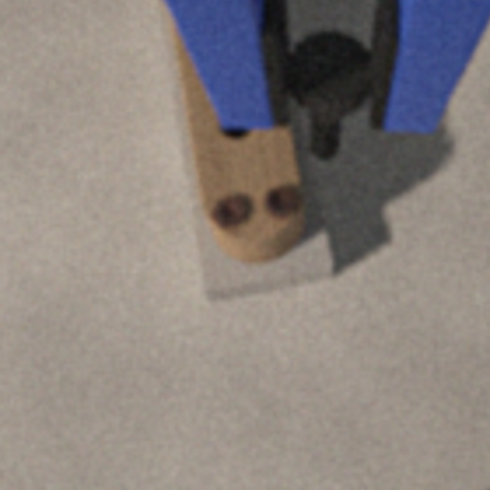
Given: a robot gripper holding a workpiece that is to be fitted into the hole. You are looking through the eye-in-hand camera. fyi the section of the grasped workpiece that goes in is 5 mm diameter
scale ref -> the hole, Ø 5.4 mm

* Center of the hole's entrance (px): (236, 123)
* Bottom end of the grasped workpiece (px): (323, 147)
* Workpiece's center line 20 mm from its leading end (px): (329, 81)
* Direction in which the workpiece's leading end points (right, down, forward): [-0.06, 0.44, 0.90]
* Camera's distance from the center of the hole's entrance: 15.1 cm
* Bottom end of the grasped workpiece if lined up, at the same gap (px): (233, 109)
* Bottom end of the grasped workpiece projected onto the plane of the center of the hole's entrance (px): (323, 160)
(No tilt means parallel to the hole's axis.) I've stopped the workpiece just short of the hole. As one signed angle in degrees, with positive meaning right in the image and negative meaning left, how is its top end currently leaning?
3°
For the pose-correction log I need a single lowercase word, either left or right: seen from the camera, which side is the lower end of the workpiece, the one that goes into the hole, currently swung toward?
left
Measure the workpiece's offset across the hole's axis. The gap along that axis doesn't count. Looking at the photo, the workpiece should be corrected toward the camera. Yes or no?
No
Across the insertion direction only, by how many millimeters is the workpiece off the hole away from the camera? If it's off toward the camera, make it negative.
-9 mm
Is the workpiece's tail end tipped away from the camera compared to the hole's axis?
Yes
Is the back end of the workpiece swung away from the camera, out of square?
Yes
